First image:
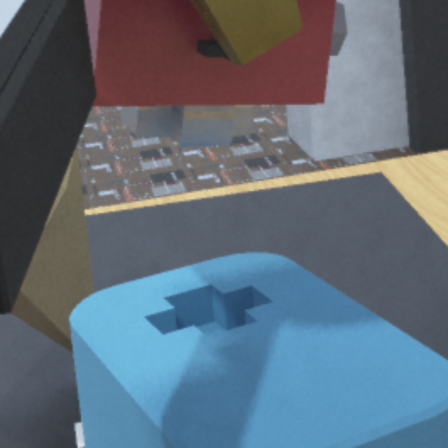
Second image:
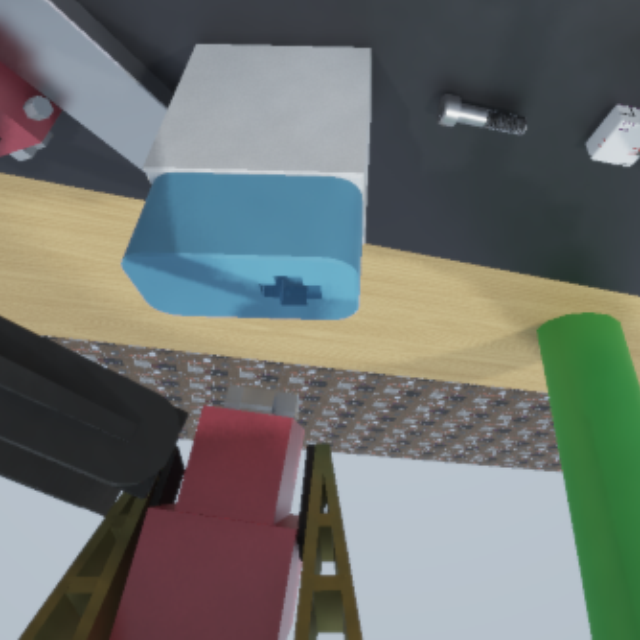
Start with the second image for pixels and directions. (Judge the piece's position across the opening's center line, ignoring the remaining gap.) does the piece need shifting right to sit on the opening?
yes
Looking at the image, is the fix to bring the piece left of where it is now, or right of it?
The fix is to bring it right.
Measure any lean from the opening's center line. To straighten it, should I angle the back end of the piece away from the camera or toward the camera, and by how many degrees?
Toward the camera, 11 degrees
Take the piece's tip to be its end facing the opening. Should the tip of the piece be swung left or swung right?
It should be swung left.
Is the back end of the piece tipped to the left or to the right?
left
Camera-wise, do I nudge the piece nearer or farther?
farther
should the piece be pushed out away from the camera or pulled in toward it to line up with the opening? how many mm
pushed out away from the camera, 1 mm
